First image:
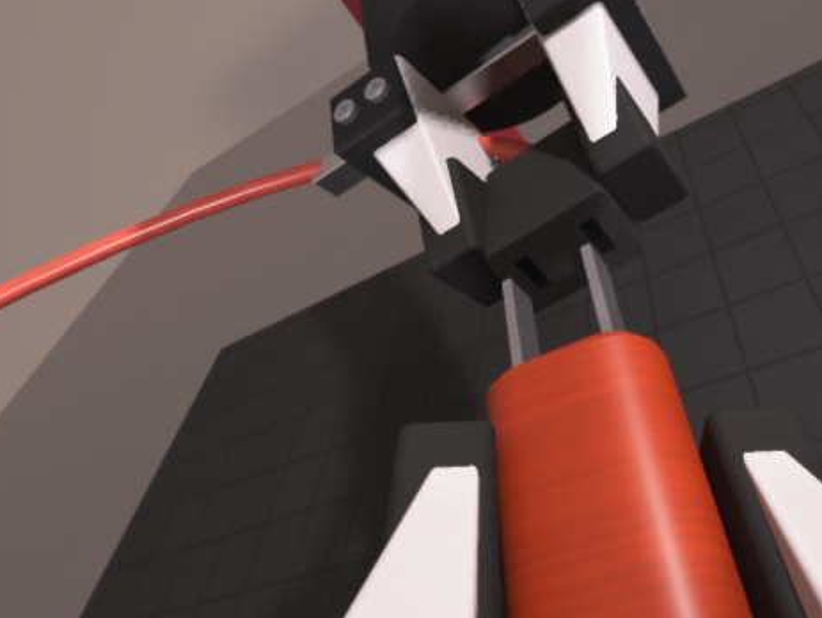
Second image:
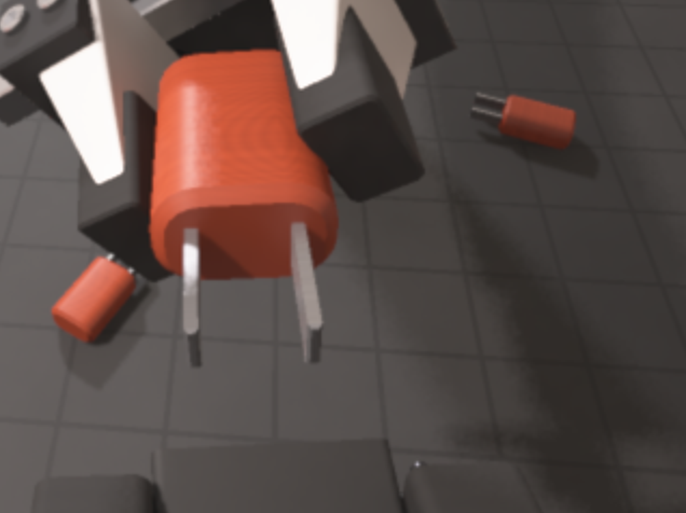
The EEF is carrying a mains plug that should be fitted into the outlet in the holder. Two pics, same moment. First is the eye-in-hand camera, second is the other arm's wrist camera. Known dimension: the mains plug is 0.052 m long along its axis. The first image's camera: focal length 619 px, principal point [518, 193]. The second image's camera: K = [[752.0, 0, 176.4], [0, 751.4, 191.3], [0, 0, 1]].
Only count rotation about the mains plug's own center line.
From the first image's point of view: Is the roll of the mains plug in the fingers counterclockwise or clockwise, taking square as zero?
counterclockwise
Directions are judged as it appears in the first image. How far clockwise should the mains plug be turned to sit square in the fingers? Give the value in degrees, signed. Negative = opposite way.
28
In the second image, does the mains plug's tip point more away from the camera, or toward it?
toward
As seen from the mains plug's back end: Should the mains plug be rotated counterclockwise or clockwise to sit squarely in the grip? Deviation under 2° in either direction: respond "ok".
clockwise
